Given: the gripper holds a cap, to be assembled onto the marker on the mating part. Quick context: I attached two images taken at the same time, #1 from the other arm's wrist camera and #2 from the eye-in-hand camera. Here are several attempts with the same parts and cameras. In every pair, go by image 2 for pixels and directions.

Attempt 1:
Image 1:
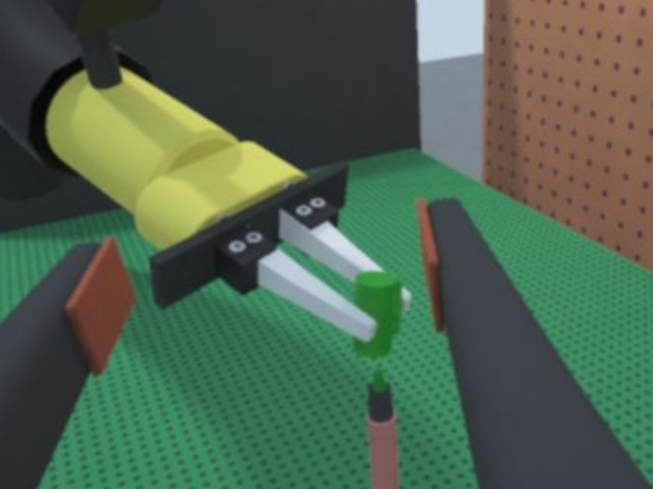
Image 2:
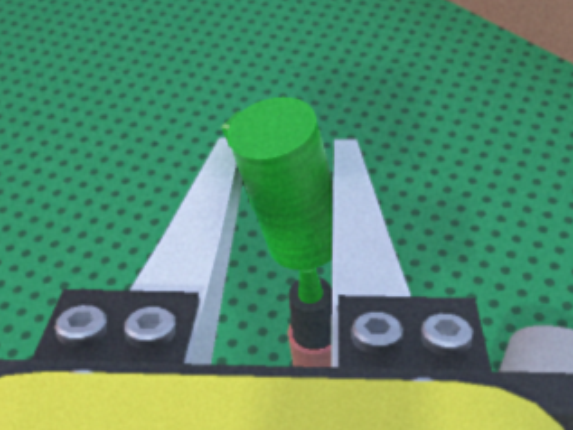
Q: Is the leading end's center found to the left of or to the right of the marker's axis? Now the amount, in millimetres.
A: 1 mm right
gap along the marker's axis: 10 mm

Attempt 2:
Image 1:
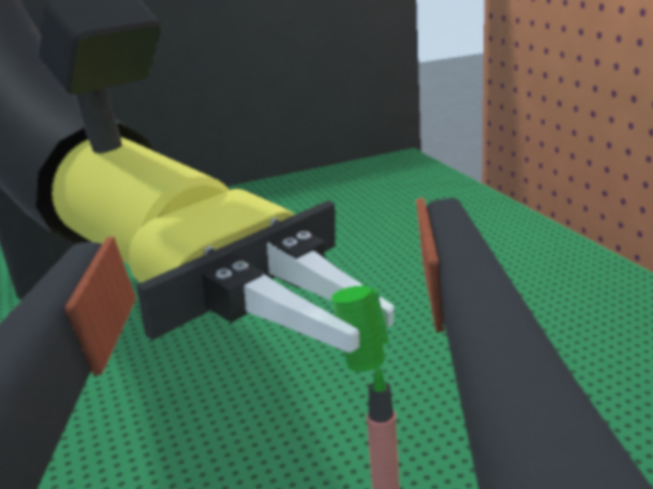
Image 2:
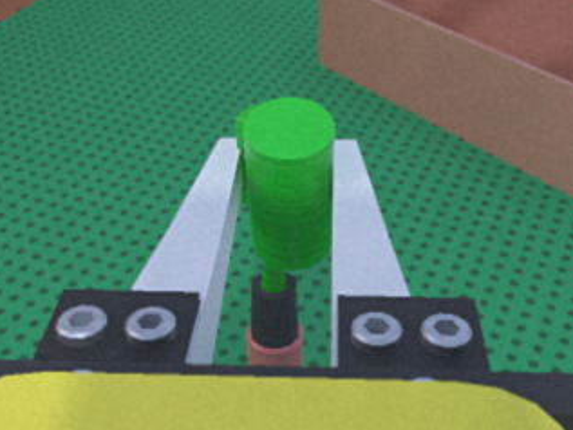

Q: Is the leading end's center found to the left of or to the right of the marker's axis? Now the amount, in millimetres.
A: 4 mm right
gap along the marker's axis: 5 mm
